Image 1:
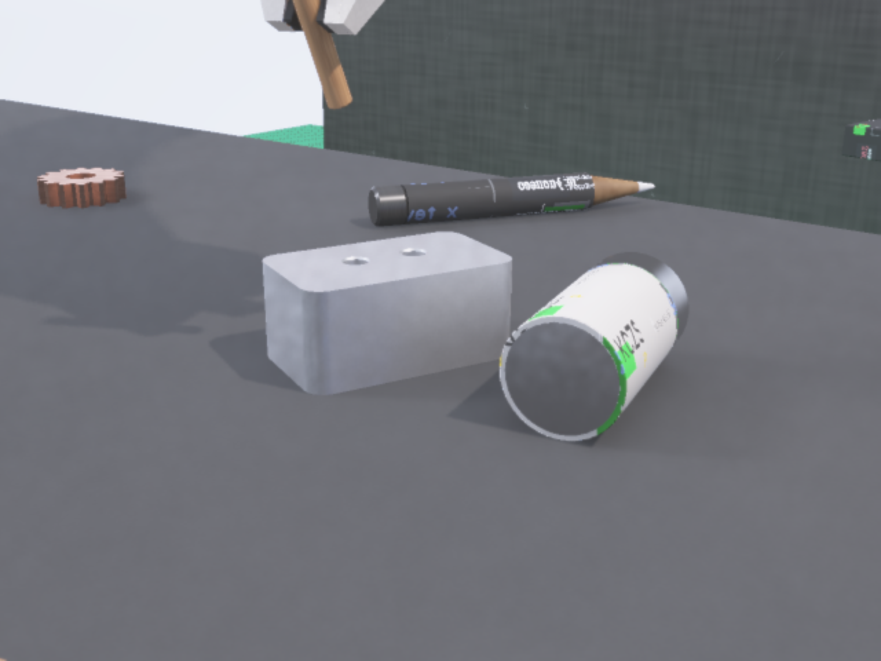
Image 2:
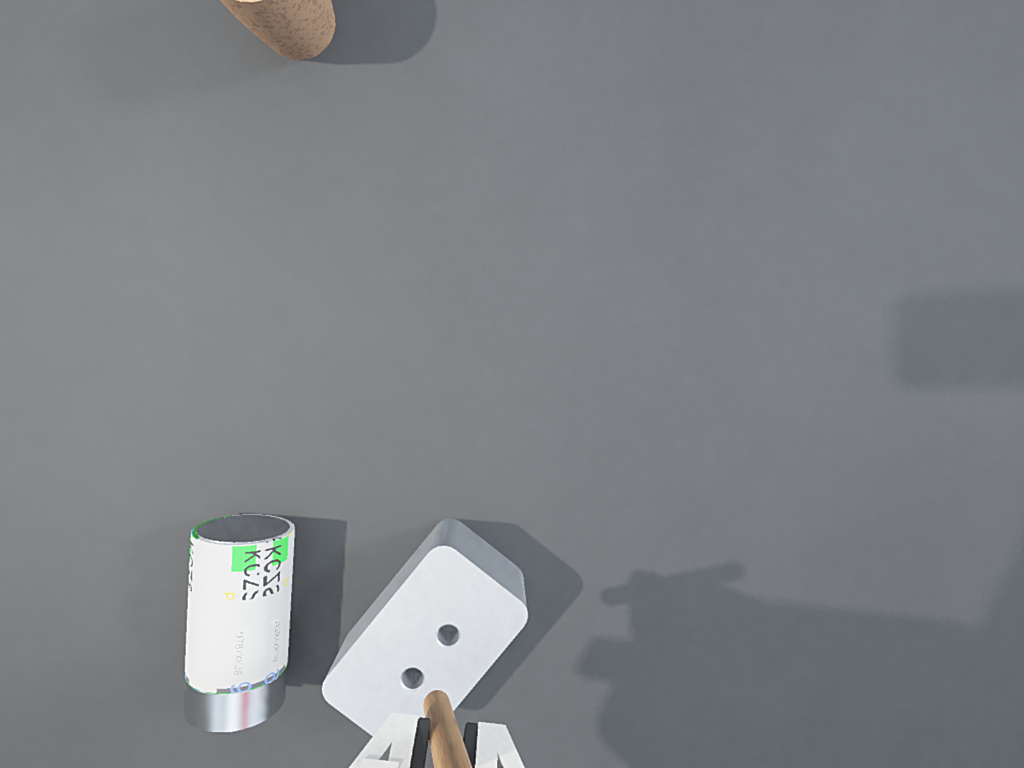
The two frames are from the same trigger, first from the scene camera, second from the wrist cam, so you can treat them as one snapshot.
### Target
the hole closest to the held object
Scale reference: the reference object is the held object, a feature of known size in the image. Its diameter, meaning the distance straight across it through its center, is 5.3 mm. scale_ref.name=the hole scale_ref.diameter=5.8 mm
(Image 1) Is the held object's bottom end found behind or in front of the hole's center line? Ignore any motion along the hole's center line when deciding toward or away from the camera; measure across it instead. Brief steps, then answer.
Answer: Image 1: tip at [340, 104], hole at [355, 260]
Image 2: tip at [436, 703], hole at [448, 636]
Let g be the gap along the axis, d the offset away from image 1's camera, and s the offset to the right in image 1
s ≈ -2.4 mm
In image 1 it looks 33.5 mm out along the axis: 0.96 g + 0.28 d = 33.5
In image 2 it looks 12.6 mm out along the axis: 0.46 g + 0.72 d + 0.52 s = 12.6
Solving: g = 36.0 mm, d = -3.8 mm
Answer: In front

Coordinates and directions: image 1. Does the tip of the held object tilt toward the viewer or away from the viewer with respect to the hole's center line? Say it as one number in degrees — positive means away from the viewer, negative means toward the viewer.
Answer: +10

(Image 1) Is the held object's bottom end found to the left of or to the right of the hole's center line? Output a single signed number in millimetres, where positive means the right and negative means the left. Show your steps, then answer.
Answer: Tip at [340, 104], hole at [355, 260]
Gap along the axis ≈ 36.0 mm
Pushed straight in, it lands at [345, 265]
Its miss has a component of 10.6 px to the left
Scale that way ≈ 4.38 px/mm
Offset = 10.6 / 4.38 = 2.4 mm
Answer: -2.4
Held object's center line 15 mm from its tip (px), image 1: [318, 36]
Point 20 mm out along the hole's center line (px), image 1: [353, 174]
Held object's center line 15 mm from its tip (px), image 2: [443, 730]
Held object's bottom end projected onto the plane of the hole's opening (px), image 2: [449, 619]

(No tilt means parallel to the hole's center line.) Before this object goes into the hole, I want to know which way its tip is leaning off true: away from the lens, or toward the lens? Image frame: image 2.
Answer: Away from the lens

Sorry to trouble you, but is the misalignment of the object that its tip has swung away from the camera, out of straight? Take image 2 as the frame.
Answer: Yes
